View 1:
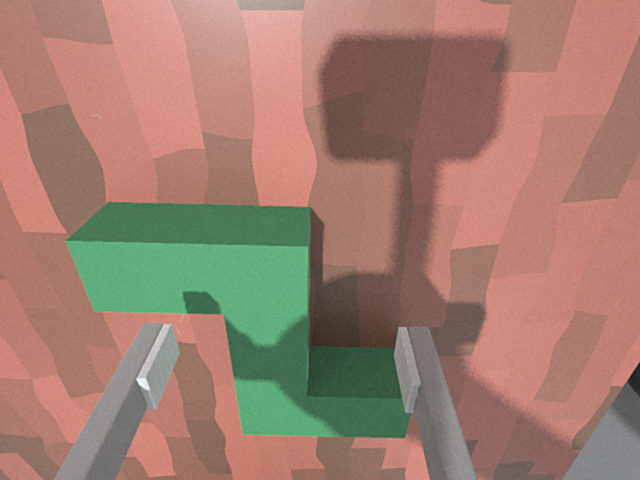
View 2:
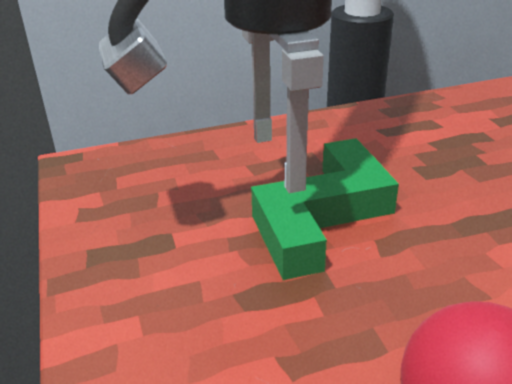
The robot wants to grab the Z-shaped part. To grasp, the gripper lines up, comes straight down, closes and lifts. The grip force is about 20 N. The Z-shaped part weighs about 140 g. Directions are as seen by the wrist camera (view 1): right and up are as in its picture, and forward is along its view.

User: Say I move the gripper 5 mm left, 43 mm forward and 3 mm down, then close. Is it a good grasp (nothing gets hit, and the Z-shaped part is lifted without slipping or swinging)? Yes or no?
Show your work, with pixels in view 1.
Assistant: Open fingertips: [205, 316] and [362, 318]
Their height above the table: 13 mm
Way in: clear.
The fingers overlap it by 15 mm from their tips.
Width at the pads: 29 mm
Once gripped, the pads press on it head-on.
Weight: about 140 g
Center of mass: [272, 332], 8 mm horizontally from the middle of where it's gripped
The pads can hold that.
Answer: Yes

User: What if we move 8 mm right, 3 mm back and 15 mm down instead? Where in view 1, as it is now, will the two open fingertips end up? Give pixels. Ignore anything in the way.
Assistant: [200, 392] and [425, 395]
